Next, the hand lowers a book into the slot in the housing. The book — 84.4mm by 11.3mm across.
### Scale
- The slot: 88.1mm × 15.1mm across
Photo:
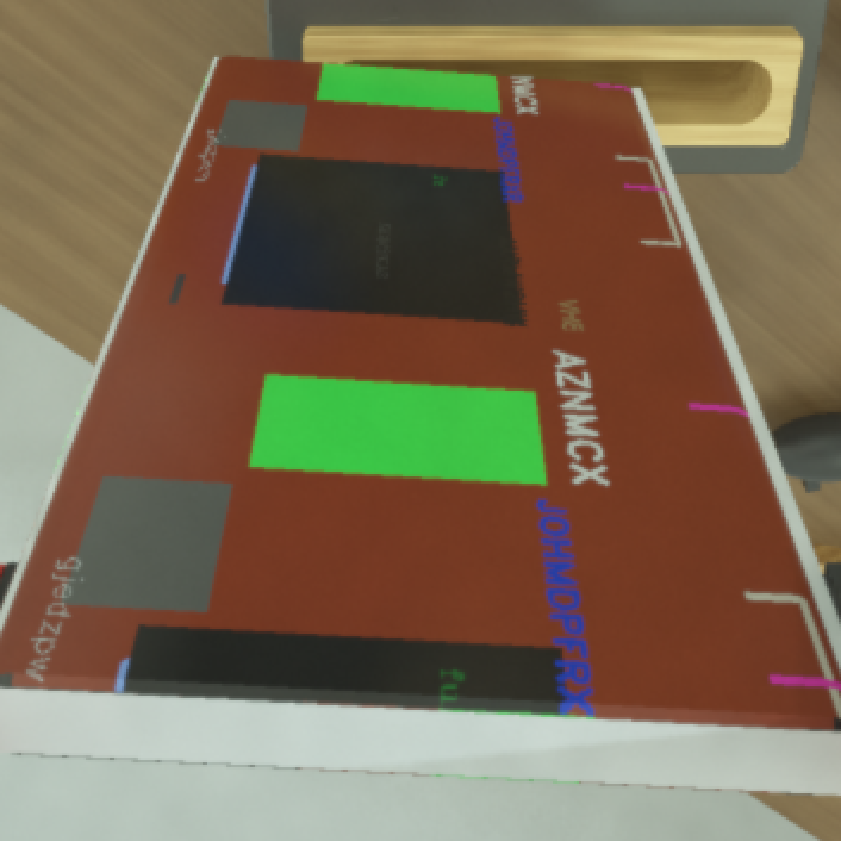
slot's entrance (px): (550, 92)
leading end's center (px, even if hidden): (424, 93)
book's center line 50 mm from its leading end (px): (424, 250)
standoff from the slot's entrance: 3 mm
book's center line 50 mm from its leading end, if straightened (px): (424, 250)
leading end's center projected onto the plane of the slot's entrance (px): (424, 87)
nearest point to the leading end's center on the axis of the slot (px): (551, 99)
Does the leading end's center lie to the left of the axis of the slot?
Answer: yes
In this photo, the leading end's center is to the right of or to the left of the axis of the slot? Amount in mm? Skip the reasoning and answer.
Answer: left, 25 mm
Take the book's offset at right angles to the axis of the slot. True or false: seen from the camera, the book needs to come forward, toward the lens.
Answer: False
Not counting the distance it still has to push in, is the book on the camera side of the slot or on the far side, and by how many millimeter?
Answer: On the camera side, 4 mm.
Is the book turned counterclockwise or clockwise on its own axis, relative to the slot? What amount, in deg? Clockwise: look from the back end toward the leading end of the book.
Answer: clockwise, 5°
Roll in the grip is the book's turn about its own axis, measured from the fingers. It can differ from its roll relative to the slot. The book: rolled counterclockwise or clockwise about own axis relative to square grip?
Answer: clockwise
